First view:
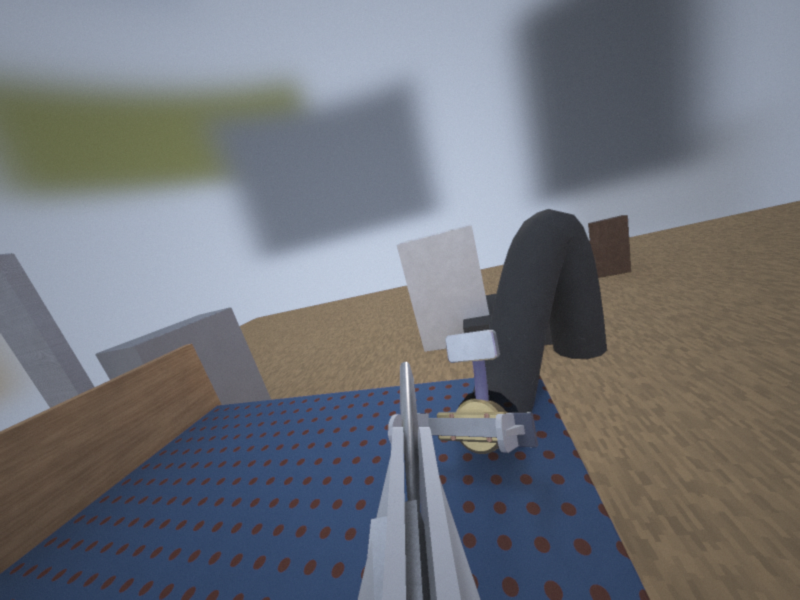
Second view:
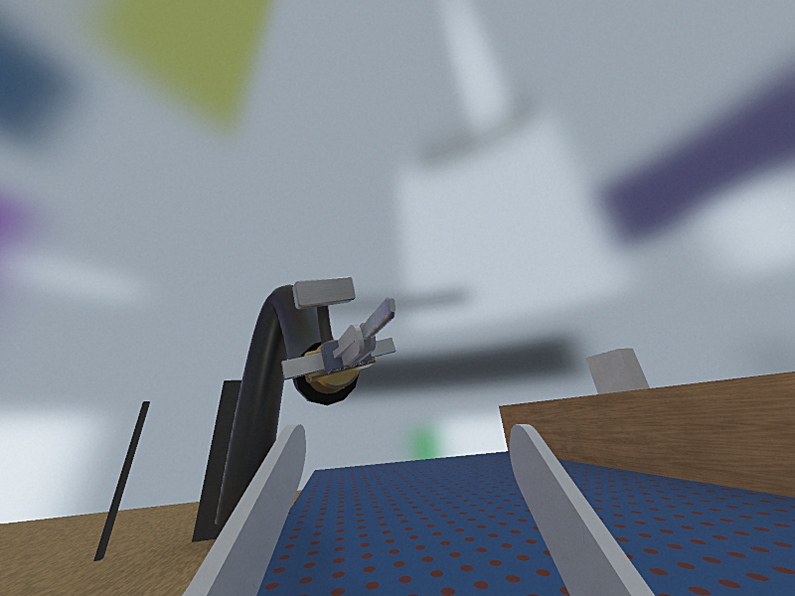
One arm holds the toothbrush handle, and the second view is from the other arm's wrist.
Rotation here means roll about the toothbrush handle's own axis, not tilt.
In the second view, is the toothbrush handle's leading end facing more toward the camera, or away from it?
toward
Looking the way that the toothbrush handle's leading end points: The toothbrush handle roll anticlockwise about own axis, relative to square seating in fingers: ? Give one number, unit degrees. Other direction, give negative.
15
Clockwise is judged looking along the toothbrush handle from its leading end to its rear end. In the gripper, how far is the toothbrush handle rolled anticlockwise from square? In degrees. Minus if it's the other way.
-15
